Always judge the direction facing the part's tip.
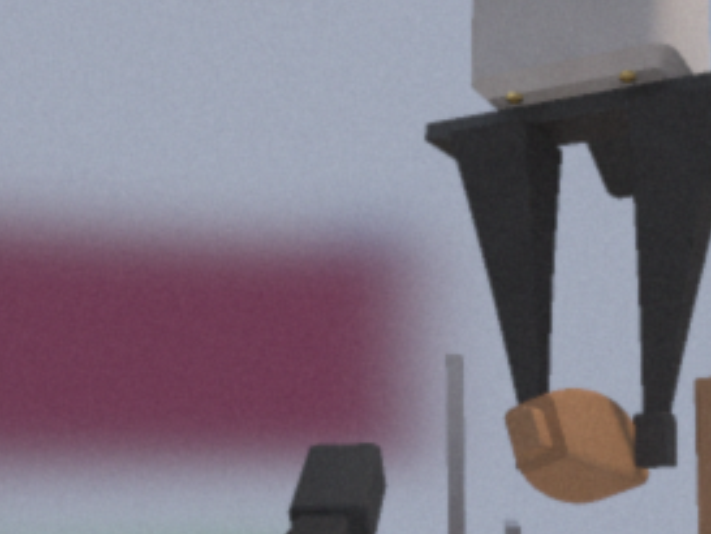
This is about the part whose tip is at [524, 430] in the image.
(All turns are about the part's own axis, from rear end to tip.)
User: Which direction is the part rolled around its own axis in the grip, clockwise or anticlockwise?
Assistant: Anticlockwise
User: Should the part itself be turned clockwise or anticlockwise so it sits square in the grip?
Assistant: Clockwise
